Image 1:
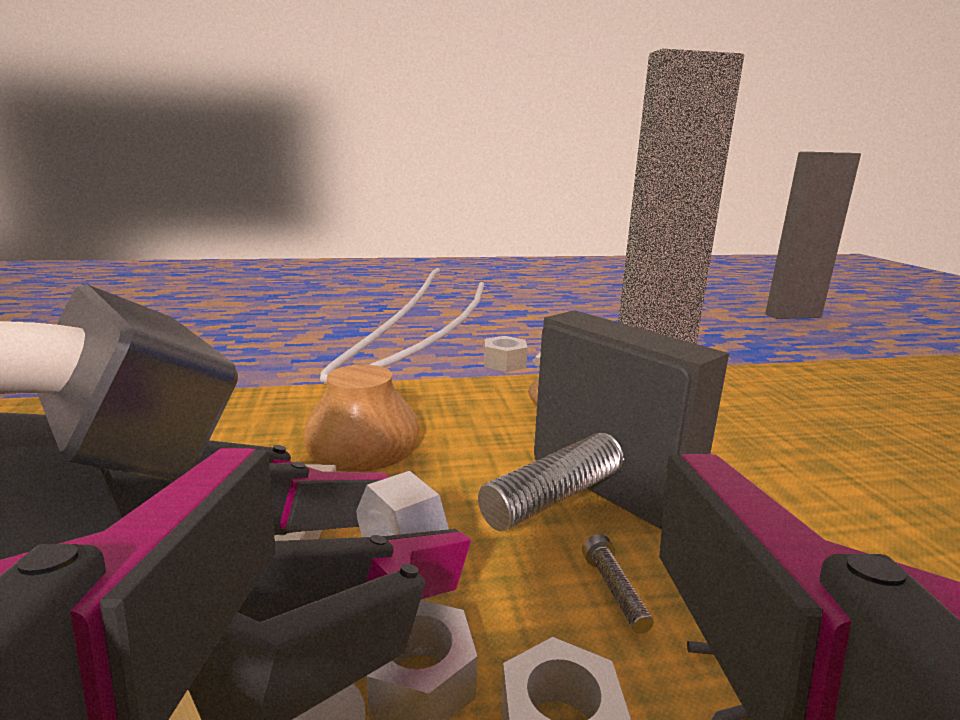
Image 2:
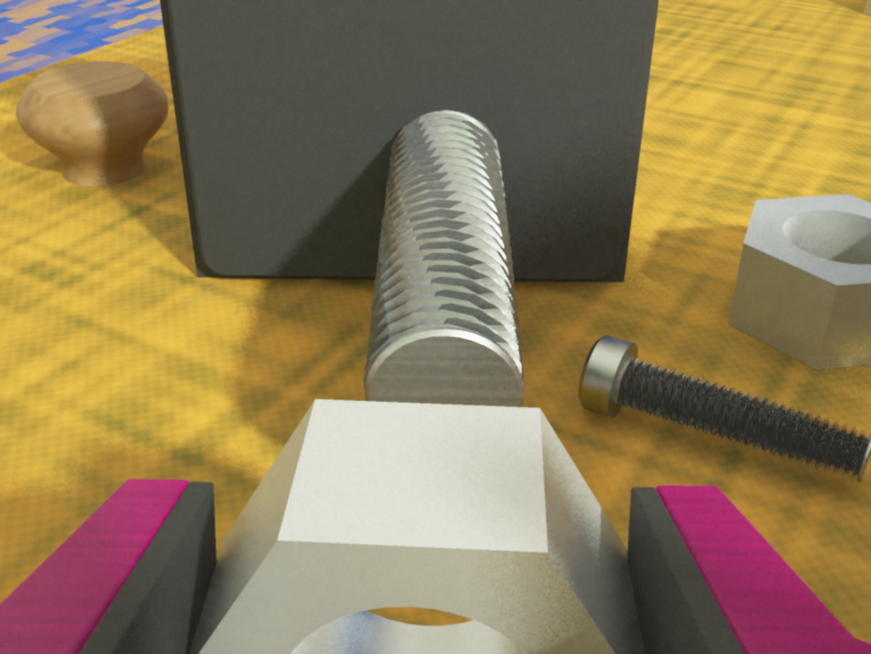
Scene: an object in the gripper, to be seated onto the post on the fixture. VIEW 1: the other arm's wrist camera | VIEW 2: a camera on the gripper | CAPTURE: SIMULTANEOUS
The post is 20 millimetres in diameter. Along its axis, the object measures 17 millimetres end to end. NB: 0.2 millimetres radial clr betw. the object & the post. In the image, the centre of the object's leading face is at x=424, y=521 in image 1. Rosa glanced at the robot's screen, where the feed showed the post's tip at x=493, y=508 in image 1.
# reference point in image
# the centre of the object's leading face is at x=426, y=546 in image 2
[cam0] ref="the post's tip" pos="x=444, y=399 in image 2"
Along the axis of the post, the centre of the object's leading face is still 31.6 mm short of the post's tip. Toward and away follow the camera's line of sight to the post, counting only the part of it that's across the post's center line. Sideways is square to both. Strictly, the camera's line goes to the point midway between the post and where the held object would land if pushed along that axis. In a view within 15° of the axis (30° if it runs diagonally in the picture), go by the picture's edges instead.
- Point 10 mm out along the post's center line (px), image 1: x=473, y=517
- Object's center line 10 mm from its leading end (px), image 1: x=399, y=531
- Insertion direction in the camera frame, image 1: [0.76, -0.21, 0.61]
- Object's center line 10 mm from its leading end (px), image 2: x=418, y=631
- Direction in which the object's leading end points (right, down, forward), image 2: [0.05, -0.52, 0.85]
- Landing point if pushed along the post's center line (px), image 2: x=430, y=351
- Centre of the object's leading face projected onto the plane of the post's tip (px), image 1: x=490, y=490
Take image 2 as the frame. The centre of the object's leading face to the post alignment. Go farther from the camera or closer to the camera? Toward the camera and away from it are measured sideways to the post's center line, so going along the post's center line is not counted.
Farther
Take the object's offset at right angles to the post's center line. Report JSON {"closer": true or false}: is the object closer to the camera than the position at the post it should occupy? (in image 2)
{"closer": true}
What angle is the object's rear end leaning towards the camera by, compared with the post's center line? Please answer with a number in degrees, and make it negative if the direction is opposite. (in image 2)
1
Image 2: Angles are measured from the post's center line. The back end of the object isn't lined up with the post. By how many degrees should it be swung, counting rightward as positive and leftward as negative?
+3°
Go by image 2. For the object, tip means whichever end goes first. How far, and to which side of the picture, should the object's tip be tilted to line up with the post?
3° to the left
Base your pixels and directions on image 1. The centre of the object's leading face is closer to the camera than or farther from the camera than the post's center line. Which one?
Closer
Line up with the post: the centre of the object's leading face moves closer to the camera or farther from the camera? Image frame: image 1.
Farther
